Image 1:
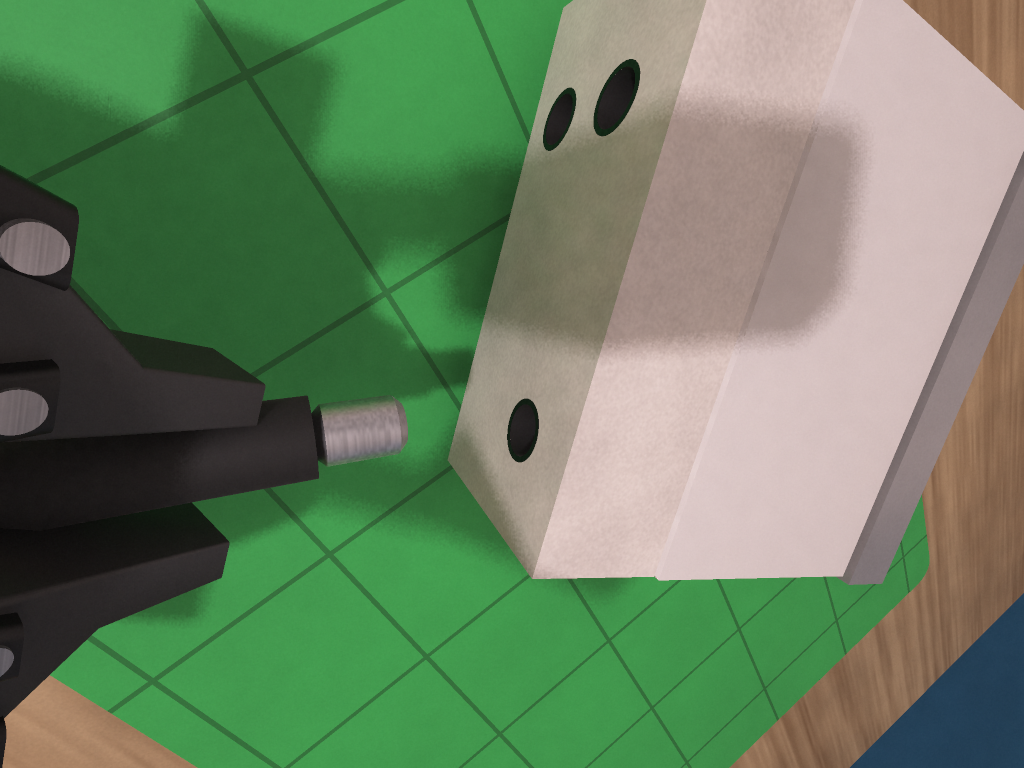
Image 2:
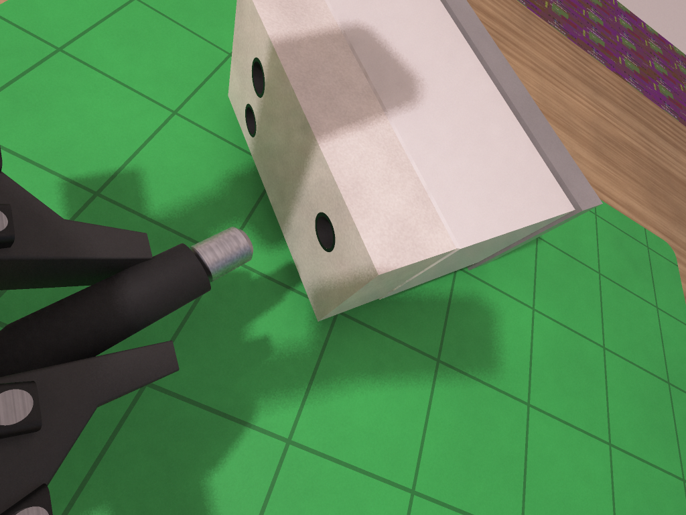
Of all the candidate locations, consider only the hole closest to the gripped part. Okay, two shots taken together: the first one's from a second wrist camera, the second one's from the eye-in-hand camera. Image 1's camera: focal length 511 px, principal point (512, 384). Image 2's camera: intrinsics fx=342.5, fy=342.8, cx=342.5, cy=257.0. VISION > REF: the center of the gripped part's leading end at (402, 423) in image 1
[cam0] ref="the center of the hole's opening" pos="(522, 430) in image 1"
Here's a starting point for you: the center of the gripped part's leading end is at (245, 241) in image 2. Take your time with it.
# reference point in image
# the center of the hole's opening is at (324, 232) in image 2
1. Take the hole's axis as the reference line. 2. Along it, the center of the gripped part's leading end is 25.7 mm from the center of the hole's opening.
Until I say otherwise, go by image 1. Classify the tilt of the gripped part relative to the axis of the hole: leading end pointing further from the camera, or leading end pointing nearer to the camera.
nearer
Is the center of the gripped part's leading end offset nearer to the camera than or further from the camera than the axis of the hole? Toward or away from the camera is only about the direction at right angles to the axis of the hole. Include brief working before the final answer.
Image 1: leading end at (402, 423), hole at (522, 430)
Image 2: leading end at (245, 241), hole at (324, 232)
Let g be the gap along the axis, d the offset away from image 1's camera, and s the offset downward in image 1
s ≈ 1.5 mm
In image 1 it looks 19.7 mm out along the axis: 0.88 g + 0.48 d = 19.7
In image 2 it looks -2.5 mm across the axis (down is positive): 0.63 d + 0.78 s = -2.5
Solving: g = 25.6 mm, d = -5.8 mm
Final answer: nearer
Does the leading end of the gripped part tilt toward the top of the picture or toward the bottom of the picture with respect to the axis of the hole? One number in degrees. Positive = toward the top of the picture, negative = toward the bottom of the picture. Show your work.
Leading end at (402, 423)
30 mm back along its center line: (192, 455)
If it were straight, that would be at (192, 397)
The difference has a component of 59.0 px toward the bottom of the picture
At about 7.22 px/mm, that's 59.0 / 7.22 = 8.2 mm
Its back end leans asin(8.2 / 30) = 16° that way, so its leading end points toward the top of the picture
Final answer: 16
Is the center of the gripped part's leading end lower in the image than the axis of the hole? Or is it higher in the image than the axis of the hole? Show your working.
Leading end at (402, 423), hole at (522, 430)
Gap along the axis ≈ 25.7 mm
Pushed straight in, it lands at (536, 439)
Its miss has a component of 7.6 px toward the bottom of the picture
Scale that way ≈ 5.2 px/mm
Offset = 7.6 / 5.2 = 1.5 mm
Final answer: lower
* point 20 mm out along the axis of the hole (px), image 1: (425, 417)
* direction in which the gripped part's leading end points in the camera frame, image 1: [0.90, -0.12, 0.41]
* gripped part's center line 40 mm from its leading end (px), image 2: (72, 331)
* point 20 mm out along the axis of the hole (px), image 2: (263, 247)
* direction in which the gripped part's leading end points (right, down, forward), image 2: [0.70, -0.47, 0.54]
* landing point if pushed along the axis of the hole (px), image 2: (330, 222)
